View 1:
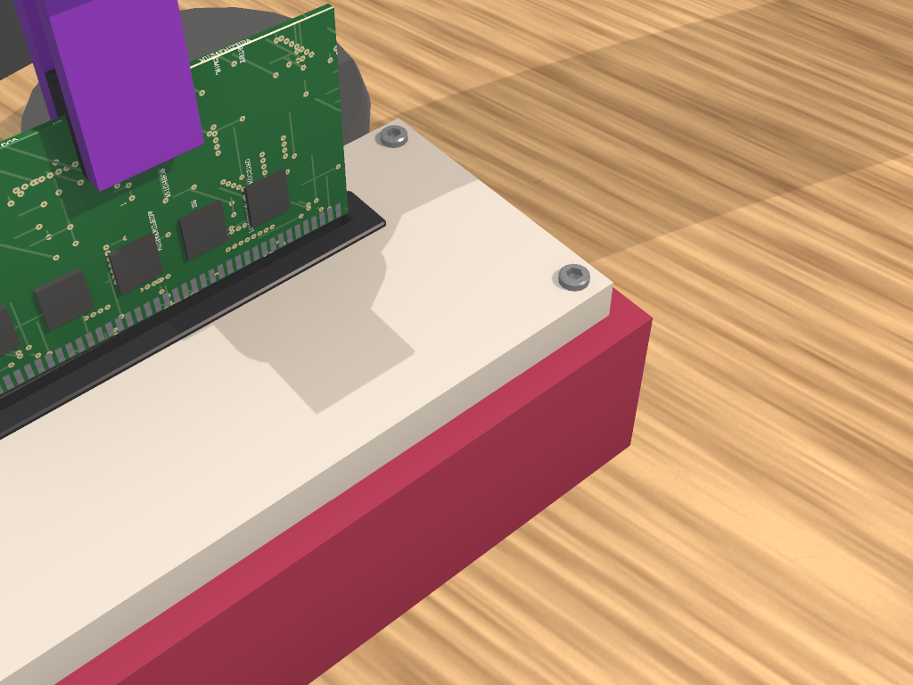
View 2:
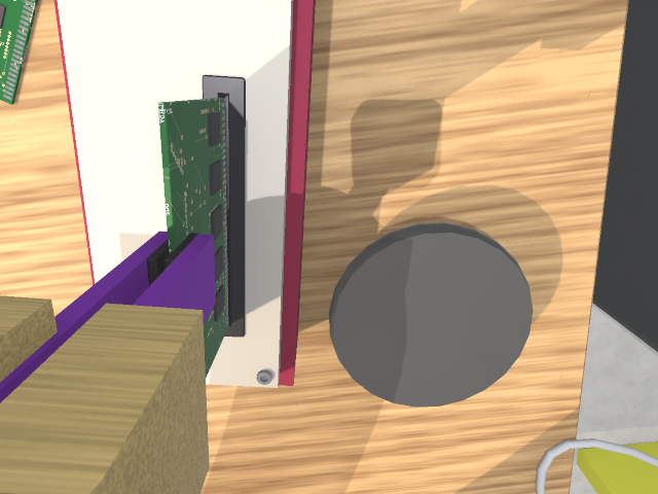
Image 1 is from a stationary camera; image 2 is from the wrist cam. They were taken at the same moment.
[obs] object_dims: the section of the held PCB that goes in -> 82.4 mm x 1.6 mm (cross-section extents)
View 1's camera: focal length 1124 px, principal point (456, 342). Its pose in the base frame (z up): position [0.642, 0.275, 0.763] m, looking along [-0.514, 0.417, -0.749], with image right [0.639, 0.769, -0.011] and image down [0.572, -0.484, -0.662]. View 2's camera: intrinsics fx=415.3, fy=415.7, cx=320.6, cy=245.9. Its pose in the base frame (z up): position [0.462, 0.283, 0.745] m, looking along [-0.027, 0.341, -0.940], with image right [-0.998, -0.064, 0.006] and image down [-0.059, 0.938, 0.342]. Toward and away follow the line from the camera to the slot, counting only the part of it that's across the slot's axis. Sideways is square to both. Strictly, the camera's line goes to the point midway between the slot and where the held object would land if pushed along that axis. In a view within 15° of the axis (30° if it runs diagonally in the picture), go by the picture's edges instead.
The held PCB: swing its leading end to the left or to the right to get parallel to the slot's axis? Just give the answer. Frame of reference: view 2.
left
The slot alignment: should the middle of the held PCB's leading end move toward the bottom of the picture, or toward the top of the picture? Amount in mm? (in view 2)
0 mm
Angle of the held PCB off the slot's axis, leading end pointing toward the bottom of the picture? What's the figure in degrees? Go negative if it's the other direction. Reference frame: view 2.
-1
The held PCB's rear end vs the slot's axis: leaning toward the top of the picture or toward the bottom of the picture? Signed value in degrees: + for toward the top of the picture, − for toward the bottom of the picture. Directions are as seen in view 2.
-1
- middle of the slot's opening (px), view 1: (172, 310)
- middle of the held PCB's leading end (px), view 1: (172, 302)
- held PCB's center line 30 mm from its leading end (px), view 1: (142, 183)
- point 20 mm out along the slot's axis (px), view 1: (150, 233)
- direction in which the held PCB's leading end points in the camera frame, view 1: [-0.02, 0.65, 0.76]
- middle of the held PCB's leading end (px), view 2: (224, 223)
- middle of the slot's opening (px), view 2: (225, 221)
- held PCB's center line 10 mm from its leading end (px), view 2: (217, 232)
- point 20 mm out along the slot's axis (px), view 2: (211, 239)
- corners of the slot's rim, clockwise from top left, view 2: (219, 96), (227, 97), (230, 323), (223, 322)
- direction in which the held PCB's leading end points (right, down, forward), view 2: [0.03, -0.35, 0.93]
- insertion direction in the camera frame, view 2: [-0.01, -0.34, 0.94]
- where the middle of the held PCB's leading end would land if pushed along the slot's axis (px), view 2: (225, 222)
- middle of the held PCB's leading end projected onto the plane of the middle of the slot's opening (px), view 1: (173, 308)
